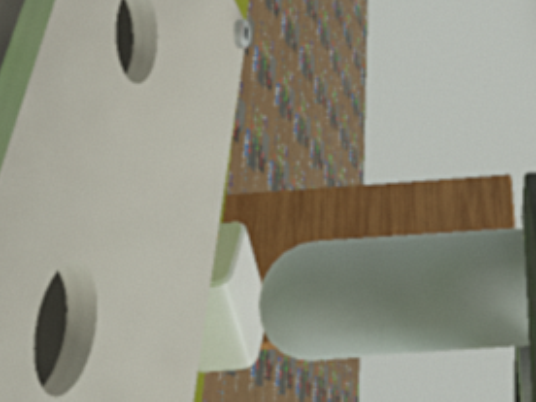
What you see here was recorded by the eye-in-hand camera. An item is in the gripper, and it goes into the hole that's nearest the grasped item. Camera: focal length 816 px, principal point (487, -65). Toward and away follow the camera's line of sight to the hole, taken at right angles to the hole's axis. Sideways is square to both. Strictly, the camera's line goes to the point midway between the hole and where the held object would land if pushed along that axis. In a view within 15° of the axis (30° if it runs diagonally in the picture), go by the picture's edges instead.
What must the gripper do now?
Shift the item 1.1 mm down in the image. Then guide it straight in.
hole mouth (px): (67, 326)
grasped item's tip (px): (261, 302)
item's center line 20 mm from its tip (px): (412, 292)
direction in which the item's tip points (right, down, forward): [-1.00, 0.06, 0.00]
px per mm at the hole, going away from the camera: 3.8
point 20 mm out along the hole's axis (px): (219, 315)
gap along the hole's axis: 25.7 mm
